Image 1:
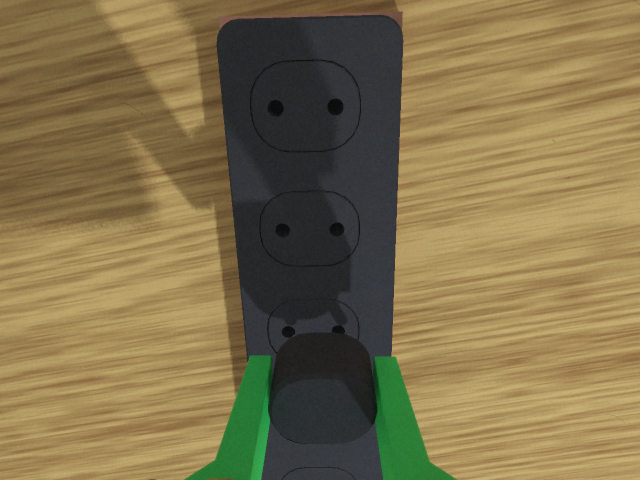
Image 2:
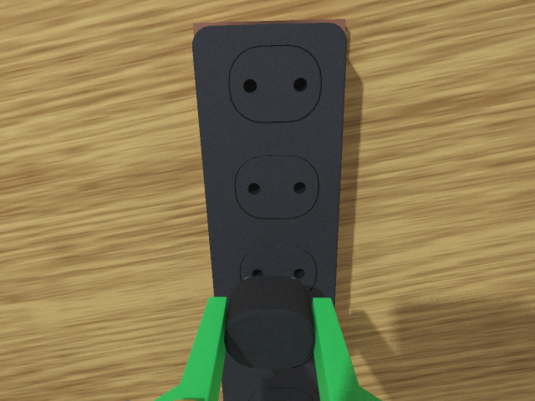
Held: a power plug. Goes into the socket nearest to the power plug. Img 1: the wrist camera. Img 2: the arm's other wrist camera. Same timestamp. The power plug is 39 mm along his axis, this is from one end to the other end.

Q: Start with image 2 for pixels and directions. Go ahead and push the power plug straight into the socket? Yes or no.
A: No. Shift the power plug 3.8 mm right. Then push it straight in.
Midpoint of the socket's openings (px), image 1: (313, 331)
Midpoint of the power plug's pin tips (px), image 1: (323, 338)
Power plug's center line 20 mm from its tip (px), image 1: (322, 372)
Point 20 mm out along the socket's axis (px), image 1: (311, 363)
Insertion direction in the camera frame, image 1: [0.01, -0.36, 0.93]
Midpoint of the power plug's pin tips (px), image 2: (269, 280)
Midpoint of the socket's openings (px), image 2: (278, 273)
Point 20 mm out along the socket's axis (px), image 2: (279, 300)
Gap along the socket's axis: 5.0 mm
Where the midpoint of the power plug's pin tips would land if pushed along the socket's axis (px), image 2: (270, 274)
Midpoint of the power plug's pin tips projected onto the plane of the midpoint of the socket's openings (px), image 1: (323, 330)

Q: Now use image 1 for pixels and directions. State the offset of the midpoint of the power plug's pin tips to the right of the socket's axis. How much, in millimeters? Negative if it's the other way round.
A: 3.8

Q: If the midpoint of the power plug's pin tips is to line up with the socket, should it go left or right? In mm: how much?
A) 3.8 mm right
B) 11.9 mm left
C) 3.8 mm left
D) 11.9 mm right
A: C
